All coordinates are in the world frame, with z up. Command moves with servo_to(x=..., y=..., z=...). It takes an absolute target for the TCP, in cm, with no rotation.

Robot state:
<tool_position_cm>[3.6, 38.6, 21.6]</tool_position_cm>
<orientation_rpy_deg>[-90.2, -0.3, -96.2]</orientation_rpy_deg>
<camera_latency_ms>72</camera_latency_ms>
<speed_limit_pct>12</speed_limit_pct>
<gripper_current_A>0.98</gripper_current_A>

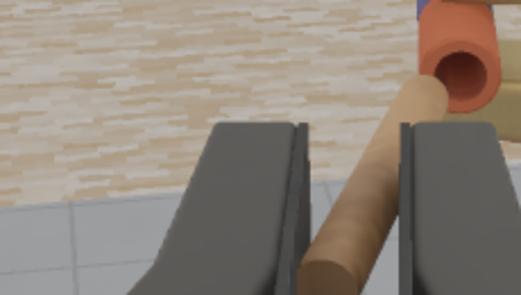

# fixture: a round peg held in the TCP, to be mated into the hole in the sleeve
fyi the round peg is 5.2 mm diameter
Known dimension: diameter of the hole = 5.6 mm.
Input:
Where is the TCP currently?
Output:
[3.6, 38.6, 21.6]
